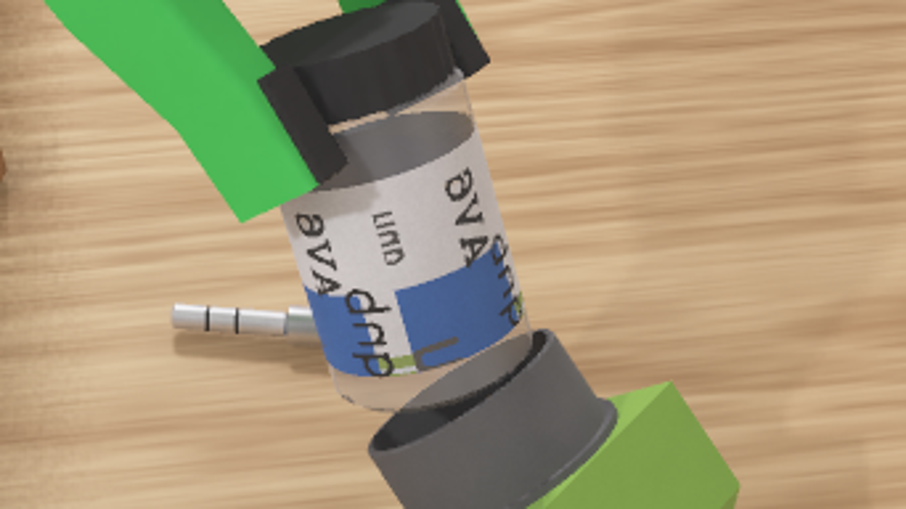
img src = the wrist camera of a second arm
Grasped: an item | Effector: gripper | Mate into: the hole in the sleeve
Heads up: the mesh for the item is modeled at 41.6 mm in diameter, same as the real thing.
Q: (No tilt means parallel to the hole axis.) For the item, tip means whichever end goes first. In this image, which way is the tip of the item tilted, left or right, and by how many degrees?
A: Left, 16.3 degrees
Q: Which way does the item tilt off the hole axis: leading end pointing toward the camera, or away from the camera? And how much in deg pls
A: Away, 15.2 degrees
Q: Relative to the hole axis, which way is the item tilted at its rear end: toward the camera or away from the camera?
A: Toward
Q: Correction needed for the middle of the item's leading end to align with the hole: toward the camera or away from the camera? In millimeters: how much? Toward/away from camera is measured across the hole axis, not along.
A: Can't tell exactly from this view: probably between 4 mm toward and 8 mm away. I'd look again from closer, or from another side.
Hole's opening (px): x=458, y=390
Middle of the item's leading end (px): x=434, y=366
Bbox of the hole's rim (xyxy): [372, 331, 546, 450]
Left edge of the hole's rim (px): x=372, y=447
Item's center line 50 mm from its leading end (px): x=369, y=139
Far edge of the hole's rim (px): x=447, y=373
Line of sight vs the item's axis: 65.6 degrees
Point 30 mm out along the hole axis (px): x=378, y=268
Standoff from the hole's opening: 7 mm
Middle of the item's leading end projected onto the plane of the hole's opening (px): x=454, y=396
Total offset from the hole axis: 3 mm
